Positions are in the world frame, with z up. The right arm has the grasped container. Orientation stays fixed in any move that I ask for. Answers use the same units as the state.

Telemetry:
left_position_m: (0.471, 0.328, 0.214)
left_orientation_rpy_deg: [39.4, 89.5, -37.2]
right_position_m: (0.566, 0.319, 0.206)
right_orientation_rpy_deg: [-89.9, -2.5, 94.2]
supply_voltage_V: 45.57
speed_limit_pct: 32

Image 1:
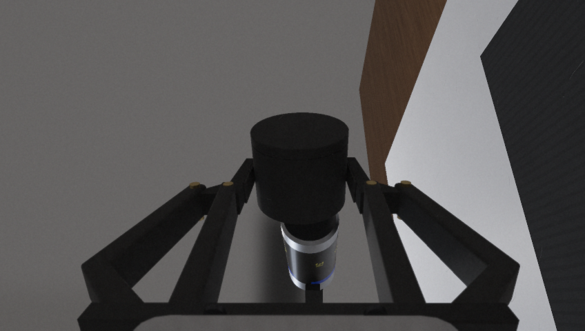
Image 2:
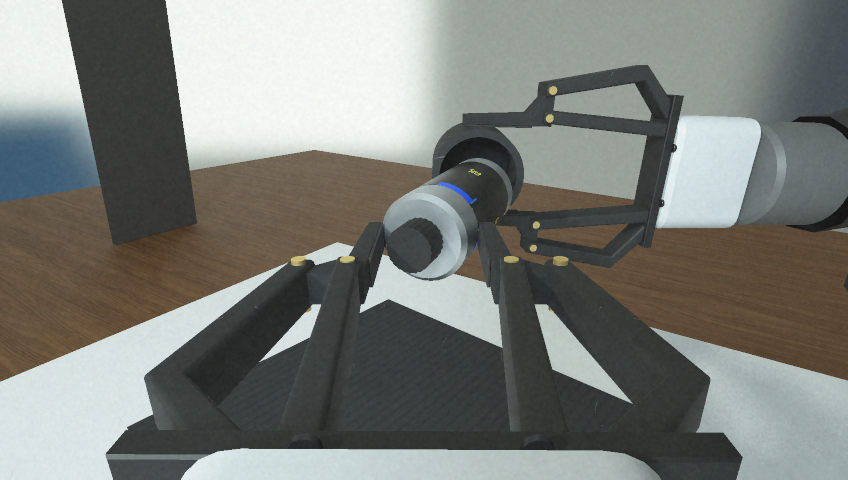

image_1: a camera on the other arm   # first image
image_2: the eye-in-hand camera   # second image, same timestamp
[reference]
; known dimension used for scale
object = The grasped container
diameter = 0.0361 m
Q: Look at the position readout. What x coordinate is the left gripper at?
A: 0.471 m
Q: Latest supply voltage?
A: 45.57 V
